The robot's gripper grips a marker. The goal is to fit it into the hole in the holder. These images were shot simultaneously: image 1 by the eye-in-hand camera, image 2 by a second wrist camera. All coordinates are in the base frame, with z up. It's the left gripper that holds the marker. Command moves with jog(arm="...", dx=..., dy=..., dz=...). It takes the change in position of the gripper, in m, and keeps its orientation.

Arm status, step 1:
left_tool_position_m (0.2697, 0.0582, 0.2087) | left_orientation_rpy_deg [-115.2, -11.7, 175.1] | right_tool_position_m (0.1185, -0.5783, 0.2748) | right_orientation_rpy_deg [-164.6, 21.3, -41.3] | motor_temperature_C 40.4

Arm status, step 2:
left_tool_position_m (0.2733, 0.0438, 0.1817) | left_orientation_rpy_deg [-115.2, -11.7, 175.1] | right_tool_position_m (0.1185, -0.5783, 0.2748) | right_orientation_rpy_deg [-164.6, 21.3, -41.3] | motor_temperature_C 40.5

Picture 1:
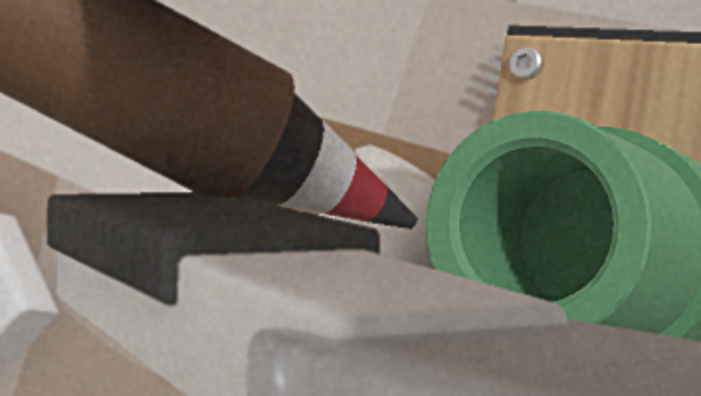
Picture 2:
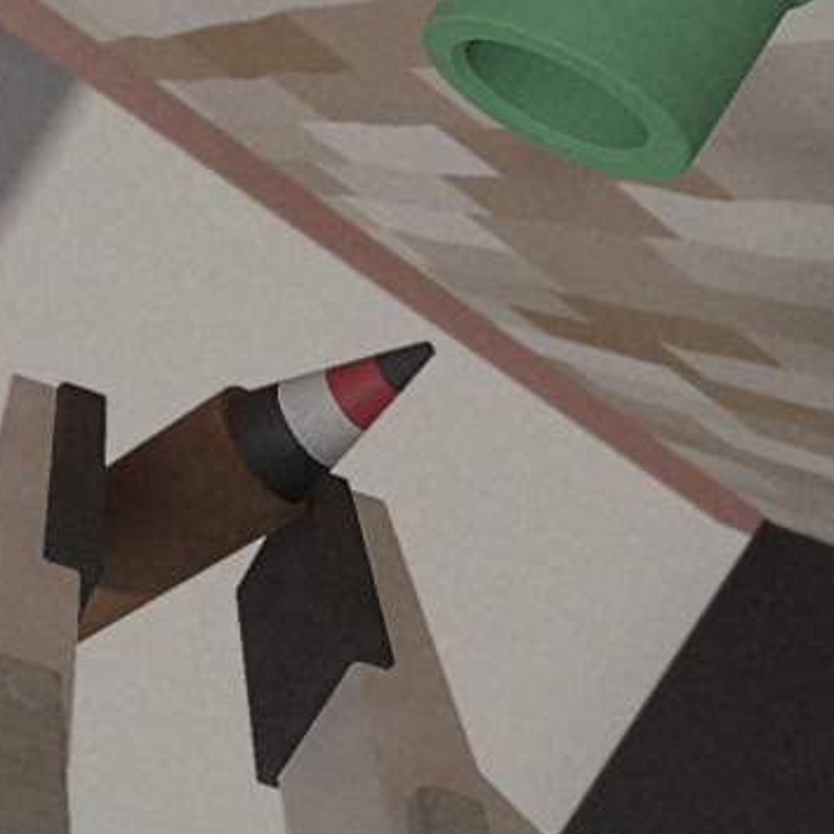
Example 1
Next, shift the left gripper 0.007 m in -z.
jog(arm="left", dx=0.0000, dy=0.0000, dz=-0.0070)
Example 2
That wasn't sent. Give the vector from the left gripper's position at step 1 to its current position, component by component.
(0.0036, -0.0144, -0.0270)
